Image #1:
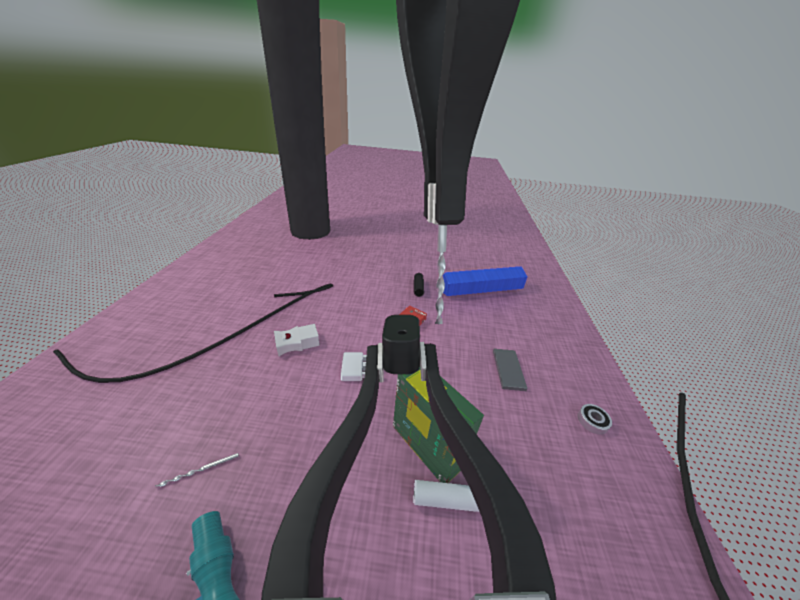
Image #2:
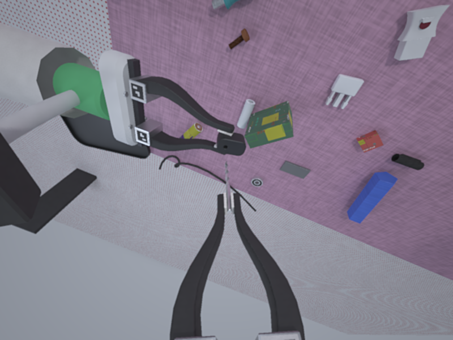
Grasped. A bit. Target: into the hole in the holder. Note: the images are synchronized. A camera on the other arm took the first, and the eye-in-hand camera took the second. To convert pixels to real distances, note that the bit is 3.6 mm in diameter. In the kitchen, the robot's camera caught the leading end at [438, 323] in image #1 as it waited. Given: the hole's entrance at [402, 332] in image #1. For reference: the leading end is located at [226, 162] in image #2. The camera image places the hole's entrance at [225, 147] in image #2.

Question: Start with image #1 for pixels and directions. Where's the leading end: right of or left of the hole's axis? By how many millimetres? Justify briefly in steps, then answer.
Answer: Leading end at [438, 323], hole at [402, 332]
Gap along the axis ≈ 1.9 mm
Pushed straight in, it lands at [438, 327]
Its miss has a component of 36.5 px right
Scale that way ≈ 2.29 px/mm
Offset = 36.5 / 2.29 = 15.9 mm
Final answer: right, 15.9 mm
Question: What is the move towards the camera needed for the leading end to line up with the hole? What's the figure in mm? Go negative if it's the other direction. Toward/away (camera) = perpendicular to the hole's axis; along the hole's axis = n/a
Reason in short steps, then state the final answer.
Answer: Image #1: leading end at [438, 323], hole at [402, 332]
Image #2: leading end at [226, 162], hole at [225, 147]
Let g be the gap along the axis, d the offset away from image #1's camera, and s the offset to the right in image #1
s ≈ 15.9 mm
In image #1 it looks 3.7 mm out along the axis: 0.89 g + 0.45 d - 0.03 s = 3.7
In image #2 it looks 0.0 mm across the axis (right is positive): 0.94 d - 0.33 s = 0.0
Solving: g = 1.9 mm, d = 5.6 mm
Final answer: 5.6
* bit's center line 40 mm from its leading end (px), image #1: [442, 231]
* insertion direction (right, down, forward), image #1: [0.01, 0.93, 0.36]
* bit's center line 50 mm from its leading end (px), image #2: [228, 202]
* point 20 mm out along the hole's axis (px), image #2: [226, 160]
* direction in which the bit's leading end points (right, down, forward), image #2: [-0.04, -0.67, 0.75]
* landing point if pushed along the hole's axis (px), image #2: [226, 161]
